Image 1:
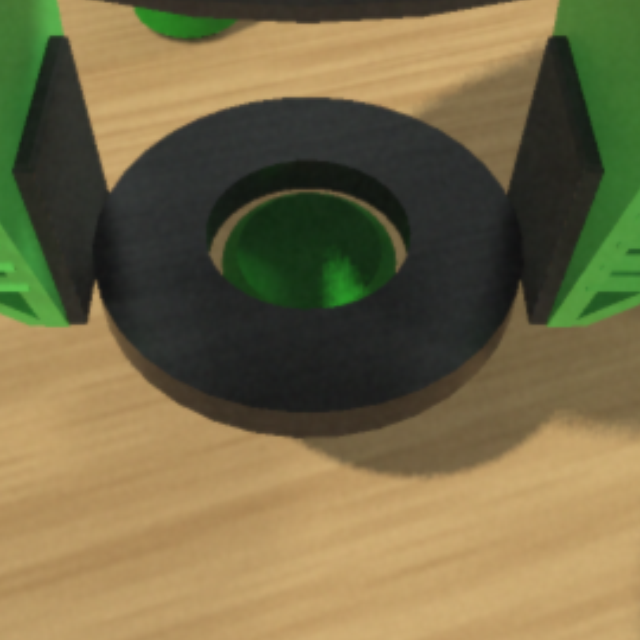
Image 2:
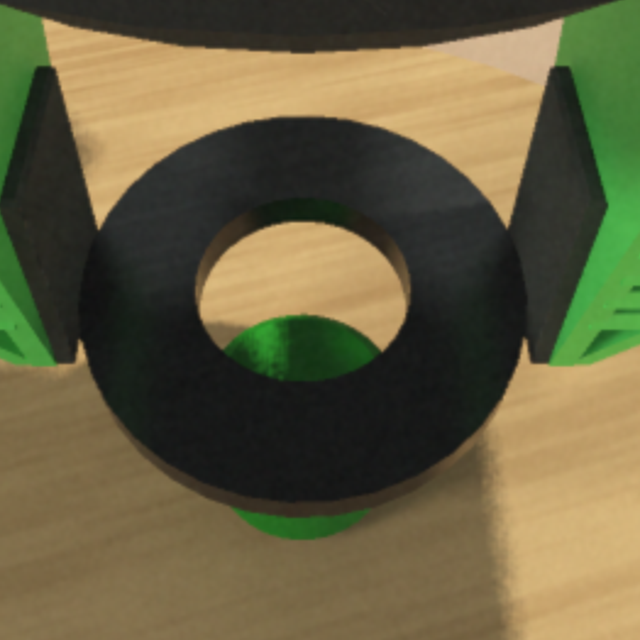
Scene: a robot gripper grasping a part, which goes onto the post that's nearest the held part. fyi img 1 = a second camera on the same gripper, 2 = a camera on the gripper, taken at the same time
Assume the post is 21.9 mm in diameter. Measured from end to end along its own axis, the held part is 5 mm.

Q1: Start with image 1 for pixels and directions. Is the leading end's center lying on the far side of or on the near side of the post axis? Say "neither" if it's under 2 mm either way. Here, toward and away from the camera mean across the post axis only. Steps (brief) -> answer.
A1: Image 1: leading end at x=308, y=257, post at x=309, y=248
Image 2: leading end at x=302, y=306, post at x=301, y=385
Let g be the gap along the axis, d the offset away from image 1's camera, and s the offset to the right in image 1
s ≈ -0.1 mm
In image 1 it looks -1.0 mm out along the axis: 0.6 g + 0.8 d = -1.0
In image 2 it looks 8.5 mm out along the axis: 0.51 g - 0.86 d = 8.5
Solving: g = 6.4 mm, d = -6.1 mm
Answer: Near side

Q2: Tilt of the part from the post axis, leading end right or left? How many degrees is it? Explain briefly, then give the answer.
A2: Leading end at x=308, y=257
10 mm back along its center line: x=308, y=194
If it were straight, that would be at x=308, y=201
The difference has a component of 0.3 px right
At about 9.45 px/mm, that's 0.3 / 9.45 = 0.0 mm
Its top leans asin(0.0 / 10) = 0° that way
Answer: 0°

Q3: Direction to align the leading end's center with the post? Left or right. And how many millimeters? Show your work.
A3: Leading end at x=308, y=257, post at x=309, y=248
Gap along the axis ≈ 6.5 mm
Pushed straight on, it lands at x=308, y=289
Its miss has a component of 1.2 px left
Scale that way ≈ 8.22 px/mm
Offset = 1.2 / 8.22 = 0.1 mm
Answer: 0.1 mm right

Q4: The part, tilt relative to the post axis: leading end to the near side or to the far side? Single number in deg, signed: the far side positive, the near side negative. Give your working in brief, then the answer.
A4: If it were straight, the part would be seen about 36° from end-on
It's seen about 42° from end-on
Its top leans 42 - 36 = 6° to the far side, so its leading end points to the near side
Answer: -6
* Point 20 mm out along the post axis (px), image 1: x=309, y=136
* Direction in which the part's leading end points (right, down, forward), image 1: [0.00, 0.70, 0.71]
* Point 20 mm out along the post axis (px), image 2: x=301, y=275
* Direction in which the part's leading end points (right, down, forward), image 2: [0.00, 0.55, 0.83]
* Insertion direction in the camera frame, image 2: [0.00, 0.63, 0.78]
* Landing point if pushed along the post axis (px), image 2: x=302, y=339

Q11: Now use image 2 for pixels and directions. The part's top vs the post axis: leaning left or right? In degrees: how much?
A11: 0°
